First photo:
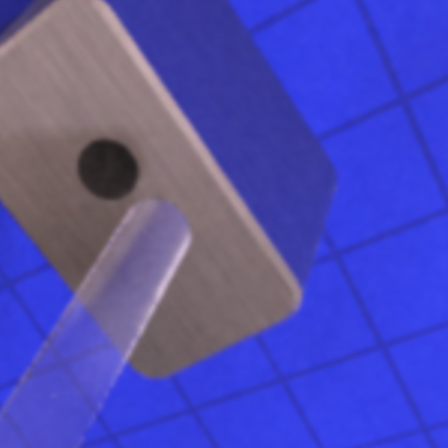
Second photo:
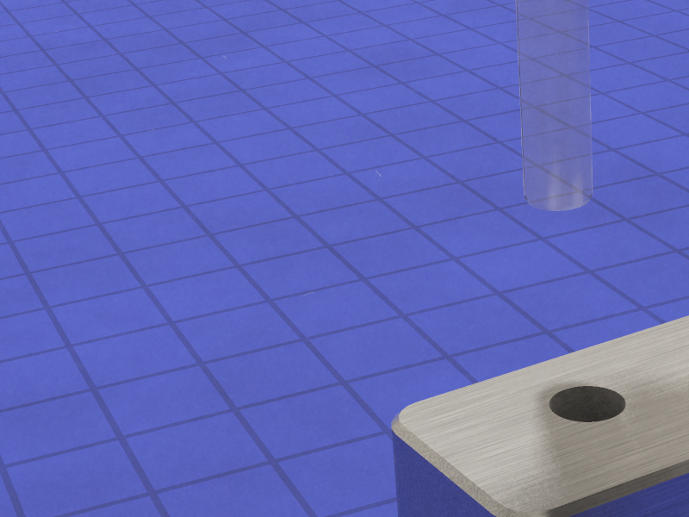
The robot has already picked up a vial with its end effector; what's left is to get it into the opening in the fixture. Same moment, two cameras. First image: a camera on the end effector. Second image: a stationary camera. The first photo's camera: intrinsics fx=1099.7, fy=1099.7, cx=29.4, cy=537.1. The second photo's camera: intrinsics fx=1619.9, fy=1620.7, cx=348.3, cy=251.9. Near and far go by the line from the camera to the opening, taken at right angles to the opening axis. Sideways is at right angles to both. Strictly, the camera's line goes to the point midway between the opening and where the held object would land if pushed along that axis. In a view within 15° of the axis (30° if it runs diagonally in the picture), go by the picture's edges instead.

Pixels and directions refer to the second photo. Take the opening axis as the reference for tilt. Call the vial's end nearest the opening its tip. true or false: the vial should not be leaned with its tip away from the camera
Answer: true

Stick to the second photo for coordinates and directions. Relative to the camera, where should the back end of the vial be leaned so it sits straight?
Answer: Away from the camera

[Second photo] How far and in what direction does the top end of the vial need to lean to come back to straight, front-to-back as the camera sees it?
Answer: 1.6° away from the camera

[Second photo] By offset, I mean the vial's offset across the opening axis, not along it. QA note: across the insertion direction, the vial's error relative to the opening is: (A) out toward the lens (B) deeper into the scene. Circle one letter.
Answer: B

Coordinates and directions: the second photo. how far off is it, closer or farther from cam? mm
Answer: farther, 19.1 mm

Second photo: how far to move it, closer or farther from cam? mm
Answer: closer, 19.1 mm

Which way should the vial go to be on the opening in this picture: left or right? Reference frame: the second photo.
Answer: right
